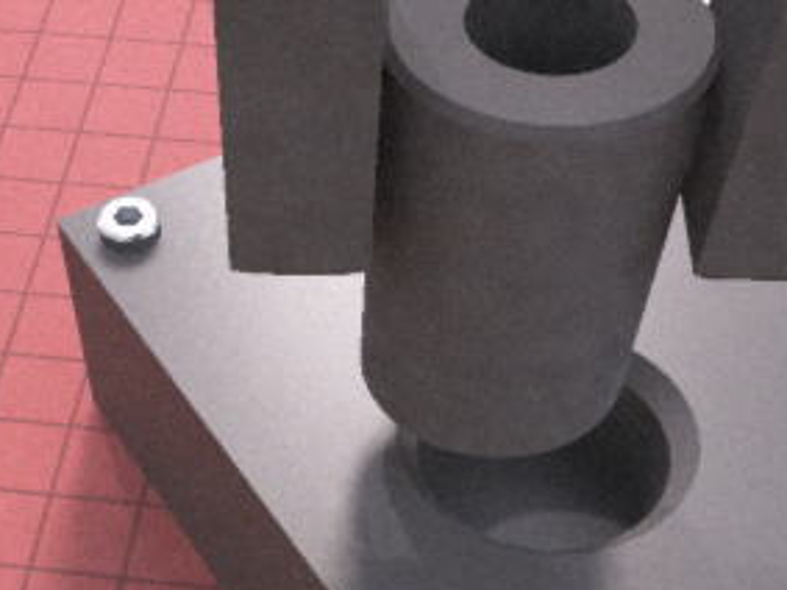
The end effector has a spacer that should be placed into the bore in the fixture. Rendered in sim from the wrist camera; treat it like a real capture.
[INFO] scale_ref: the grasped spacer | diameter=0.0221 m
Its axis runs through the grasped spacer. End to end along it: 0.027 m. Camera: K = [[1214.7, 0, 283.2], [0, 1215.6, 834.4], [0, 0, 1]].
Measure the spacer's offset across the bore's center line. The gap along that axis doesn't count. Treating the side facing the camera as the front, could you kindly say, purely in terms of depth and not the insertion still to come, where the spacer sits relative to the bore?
Behind it

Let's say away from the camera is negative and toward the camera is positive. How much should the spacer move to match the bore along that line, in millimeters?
+0.6 mm

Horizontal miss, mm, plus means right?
-6.0 mm

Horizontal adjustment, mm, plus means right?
6.0 mm
